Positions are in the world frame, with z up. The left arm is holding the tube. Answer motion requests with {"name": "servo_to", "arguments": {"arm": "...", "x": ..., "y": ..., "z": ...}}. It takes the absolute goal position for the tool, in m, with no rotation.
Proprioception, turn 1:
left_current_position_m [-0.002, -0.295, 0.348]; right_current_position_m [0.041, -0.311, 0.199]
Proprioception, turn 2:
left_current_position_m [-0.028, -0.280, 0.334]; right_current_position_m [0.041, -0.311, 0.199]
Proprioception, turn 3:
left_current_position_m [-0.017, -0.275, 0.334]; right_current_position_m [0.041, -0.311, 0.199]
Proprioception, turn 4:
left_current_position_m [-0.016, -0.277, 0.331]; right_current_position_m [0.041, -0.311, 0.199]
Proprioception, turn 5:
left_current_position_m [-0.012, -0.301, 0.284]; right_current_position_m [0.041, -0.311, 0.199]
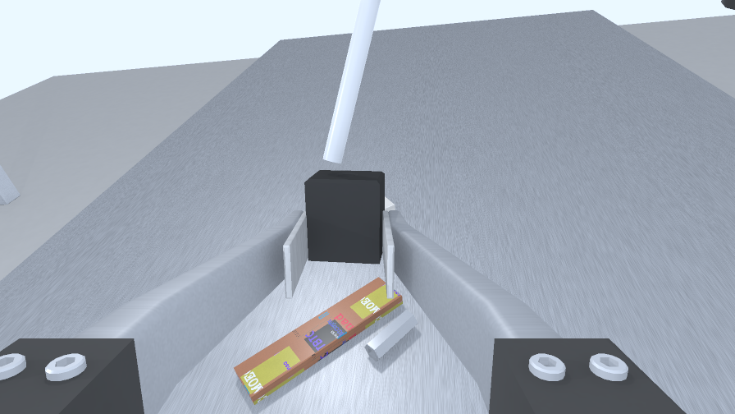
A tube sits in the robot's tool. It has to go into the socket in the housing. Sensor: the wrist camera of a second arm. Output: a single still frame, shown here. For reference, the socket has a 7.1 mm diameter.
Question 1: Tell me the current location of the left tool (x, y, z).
[-0.012, -0.301, 0.284]
